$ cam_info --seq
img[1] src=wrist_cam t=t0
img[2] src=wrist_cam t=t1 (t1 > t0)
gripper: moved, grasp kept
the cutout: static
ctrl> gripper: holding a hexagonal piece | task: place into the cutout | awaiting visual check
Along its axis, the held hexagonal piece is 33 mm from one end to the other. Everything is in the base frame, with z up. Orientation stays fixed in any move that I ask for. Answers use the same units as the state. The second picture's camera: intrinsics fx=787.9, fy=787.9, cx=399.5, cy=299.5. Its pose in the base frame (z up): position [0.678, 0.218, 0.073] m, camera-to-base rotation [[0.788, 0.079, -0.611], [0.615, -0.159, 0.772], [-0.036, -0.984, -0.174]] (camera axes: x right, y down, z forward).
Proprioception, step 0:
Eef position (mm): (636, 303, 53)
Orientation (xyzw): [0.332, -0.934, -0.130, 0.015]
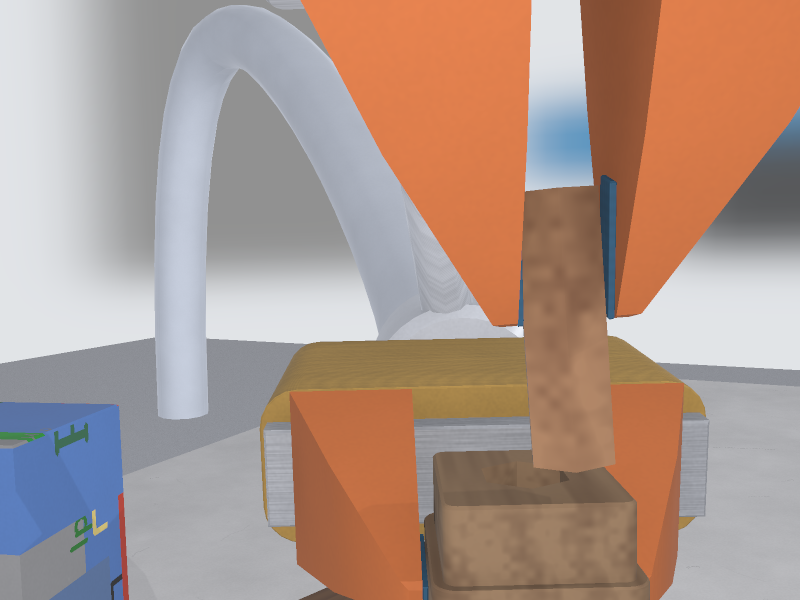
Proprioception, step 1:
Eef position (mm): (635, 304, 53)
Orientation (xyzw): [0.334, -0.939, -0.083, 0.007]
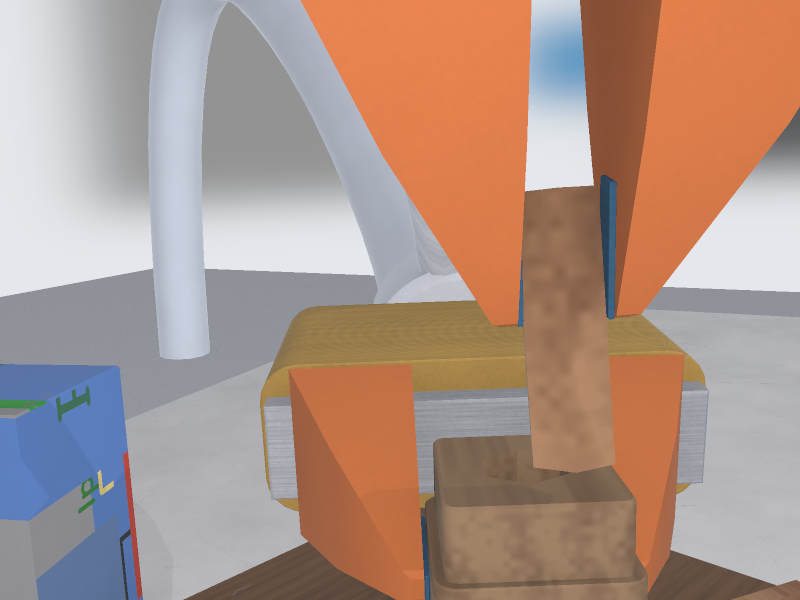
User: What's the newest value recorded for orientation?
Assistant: [0.334, -0.939, -0.083, 0.007]
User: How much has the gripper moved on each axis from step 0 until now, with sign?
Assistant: (-1, 1, 0)
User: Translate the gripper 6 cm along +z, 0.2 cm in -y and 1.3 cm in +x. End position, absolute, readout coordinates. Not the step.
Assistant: (648, 302, 113)
